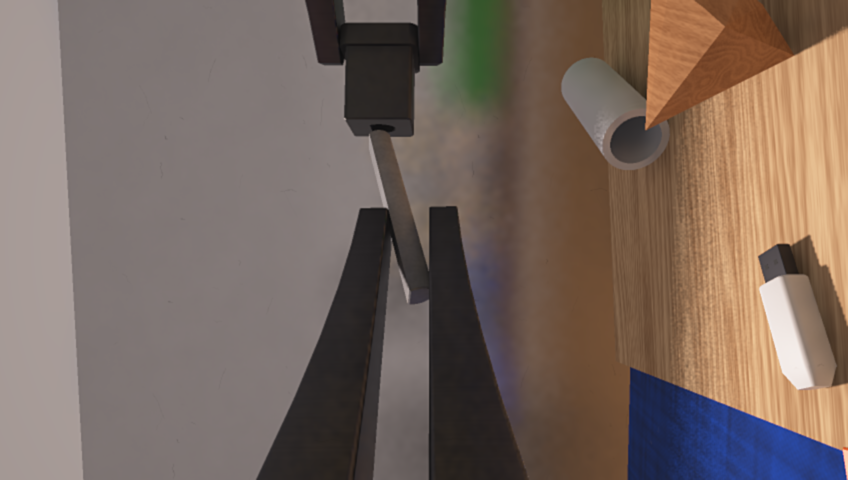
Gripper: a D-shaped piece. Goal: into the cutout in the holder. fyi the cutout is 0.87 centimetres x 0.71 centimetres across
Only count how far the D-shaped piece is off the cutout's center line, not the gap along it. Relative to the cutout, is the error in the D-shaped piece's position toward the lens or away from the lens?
Toward the lens
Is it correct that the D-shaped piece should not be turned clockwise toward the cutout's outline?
Yes
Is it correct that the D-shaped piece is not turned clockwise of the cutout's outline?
No
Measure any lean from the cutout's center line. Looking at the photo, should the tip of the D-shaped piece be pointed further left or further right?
It should be pointed further right.
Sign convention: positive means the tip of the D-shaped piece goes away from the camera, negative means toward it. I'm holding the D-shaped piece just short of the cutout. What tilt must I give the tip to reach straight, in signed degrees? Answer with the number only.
-31
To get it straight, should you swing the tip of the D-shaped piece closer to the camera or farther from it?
closer
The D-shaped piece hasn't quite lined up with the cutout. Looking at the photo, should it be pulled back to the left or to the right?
It should be pulled back to the right.
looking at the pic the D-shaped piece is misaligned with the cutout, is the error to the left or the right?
to the left
